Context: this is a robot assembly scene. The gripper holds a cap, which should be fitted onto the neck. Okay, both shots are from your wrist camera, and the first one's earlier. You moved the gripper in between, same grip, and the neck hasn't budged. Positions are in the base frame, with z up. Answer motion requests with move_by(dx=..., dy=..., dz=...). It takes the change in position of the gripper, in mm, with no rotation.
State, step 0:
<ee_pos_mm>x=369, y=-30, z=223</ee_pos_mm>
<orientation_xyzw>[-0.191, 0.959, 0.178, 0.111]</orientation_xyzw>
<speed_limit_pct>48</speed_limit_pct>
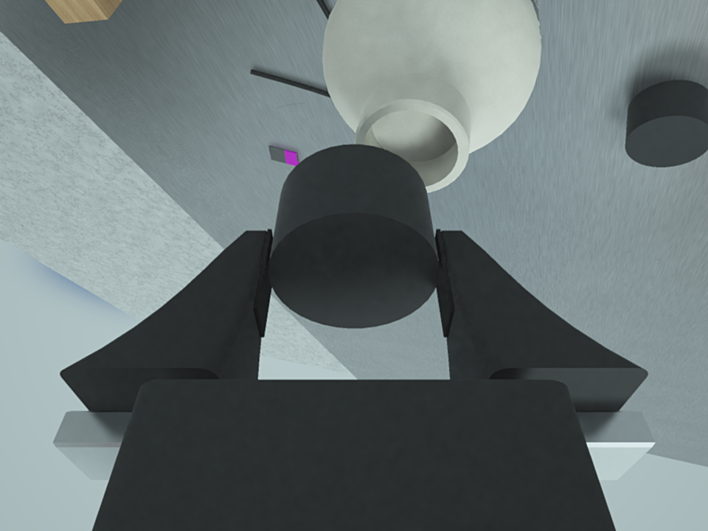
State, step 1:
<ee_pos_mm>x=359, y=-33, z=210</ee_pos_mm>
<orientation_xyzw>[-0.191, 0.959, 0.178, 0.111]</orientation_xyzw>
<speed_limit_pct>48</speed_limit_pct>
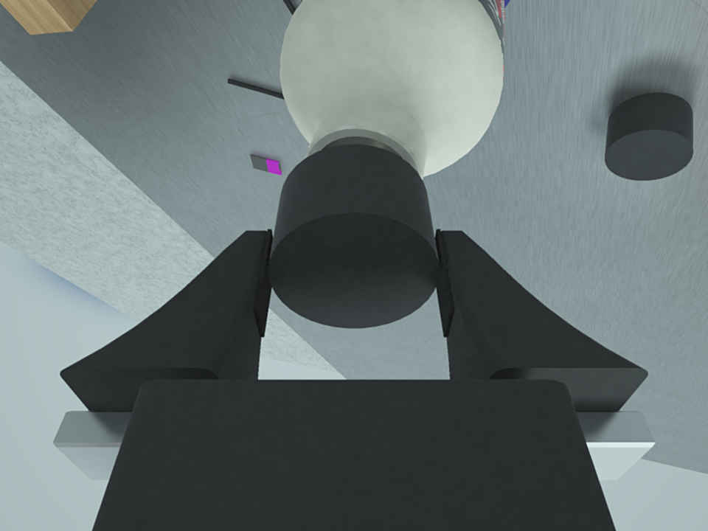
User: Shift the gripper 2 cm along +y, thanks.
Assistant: move_by(dx=0, dy=20, dz=0)
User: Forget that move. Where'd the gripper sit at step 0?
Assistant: x=369, y=-30, z=223
